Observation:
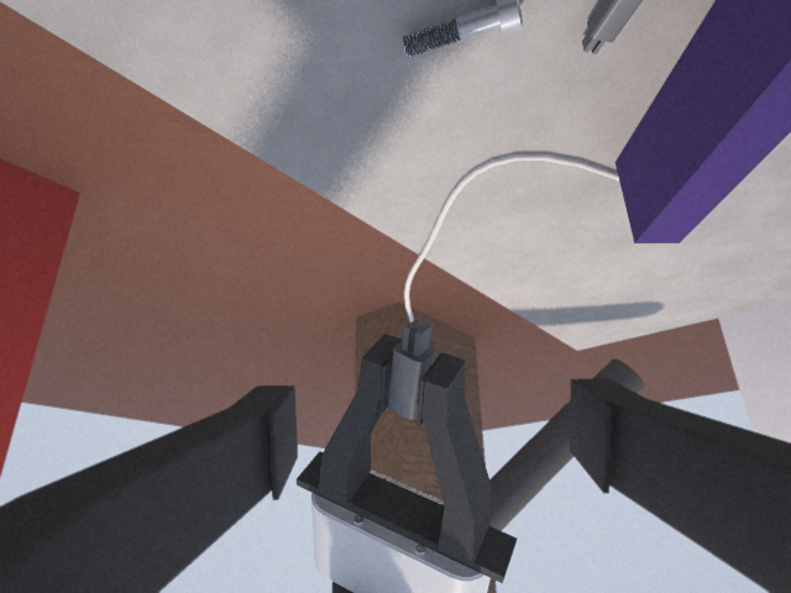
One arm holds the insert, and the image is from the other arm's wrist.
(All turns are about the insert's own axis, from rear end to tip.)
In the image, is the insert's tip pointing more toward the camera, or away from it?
toward

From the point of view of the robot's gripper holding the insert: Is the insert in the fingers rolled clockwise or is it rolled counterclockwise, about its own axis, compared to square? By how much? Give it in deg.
8.1 degrees counterclockwise
